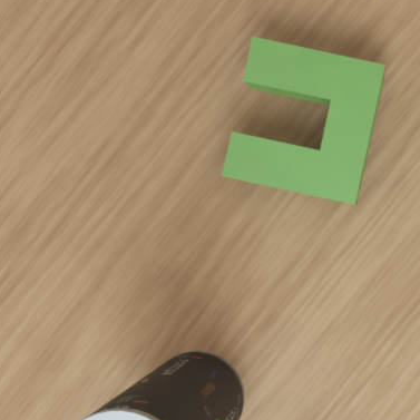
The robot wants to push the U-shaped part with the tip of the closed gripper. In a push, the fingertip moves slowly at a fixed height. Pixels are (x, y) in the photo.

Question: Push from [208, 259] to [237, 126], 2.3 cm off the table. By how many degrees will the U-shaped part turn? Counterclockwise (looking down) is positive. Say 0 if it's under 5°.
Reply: -27
